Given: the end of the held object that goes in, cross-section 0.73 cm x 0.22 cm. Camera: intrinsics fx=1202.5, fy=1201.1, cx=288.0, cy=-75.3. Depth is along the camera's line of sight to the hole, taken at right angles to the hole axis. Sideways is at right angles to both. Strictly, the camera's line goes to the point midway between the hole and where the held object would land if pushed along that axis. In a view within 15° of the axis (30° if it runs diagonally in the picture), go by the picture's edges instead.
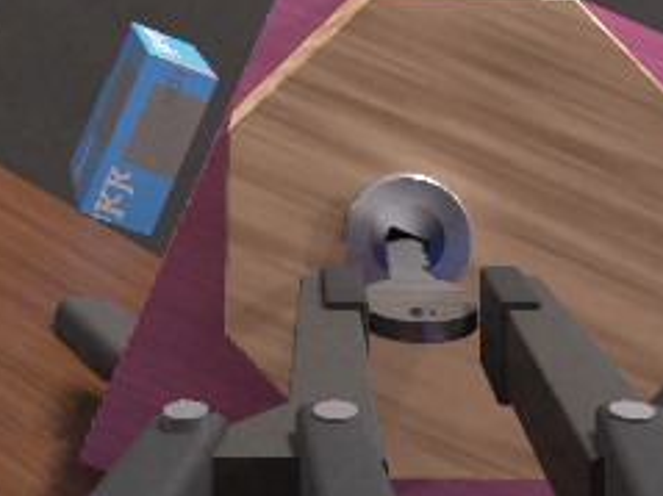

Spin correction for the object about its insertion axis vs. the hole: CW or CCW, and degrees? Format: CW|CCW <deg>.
CW 23
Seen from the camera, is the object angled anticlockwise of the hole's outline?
Yes
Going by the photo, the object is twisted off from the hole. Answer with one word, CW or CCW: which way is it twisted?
CCW
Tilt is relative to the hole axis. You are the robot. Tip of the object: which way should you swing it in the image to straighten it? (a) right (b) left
b
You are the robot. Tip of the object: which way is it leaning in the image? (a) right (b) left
a
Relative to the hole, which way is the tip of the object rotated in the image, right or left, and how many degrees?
Right, 3 degrees
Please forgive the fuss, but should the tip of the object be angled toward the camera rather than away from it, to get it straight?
No
